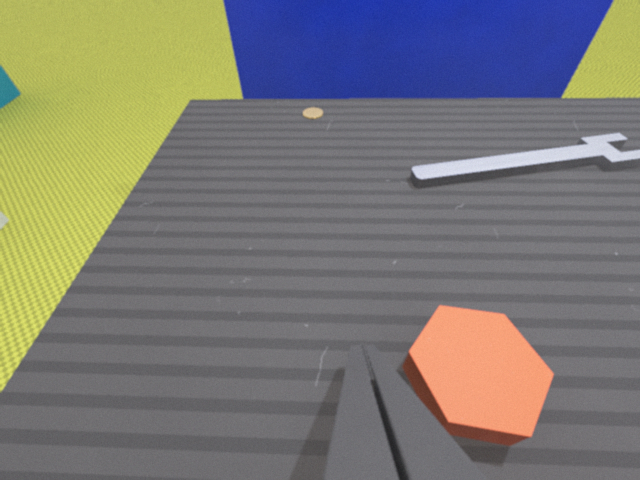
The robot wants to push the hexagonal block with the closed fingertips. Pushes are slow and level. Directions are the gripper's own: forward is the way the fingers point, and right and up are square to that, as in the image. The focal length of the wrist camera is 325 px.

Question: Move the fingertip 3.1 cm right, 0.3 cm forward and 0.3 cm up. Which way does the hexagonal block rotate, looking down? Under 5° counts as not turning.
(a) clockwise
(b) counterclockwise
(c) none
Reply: a
